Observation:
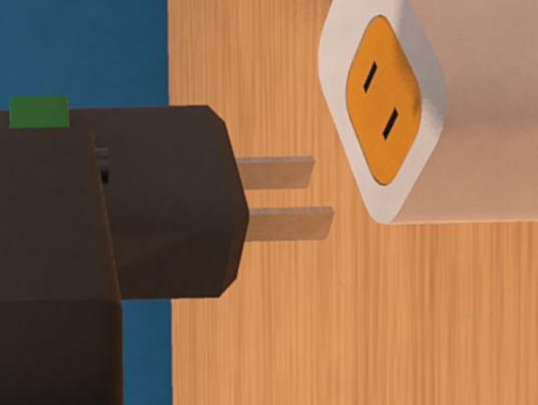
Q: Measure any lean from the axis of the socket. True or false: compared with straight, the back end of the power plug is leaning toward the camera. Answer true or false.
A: false
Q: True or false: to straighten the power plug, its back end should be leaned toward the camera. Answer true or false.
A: true
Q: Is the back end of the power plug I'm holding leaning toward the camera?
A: No.
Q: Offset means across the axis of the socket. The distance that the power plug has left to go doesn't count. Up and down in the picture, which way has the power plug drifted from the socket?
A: Down
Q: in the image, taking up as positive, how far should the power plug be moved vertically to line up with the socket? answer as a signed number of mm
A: +17 mm
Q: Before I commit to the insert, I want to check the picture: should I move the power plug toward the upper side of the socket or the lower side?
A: Move it toward the upper side in the picture.
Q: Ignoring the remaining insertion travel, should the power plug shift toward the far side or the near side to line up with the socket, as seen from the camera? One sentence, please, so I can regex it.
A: It should shift toward the far side.
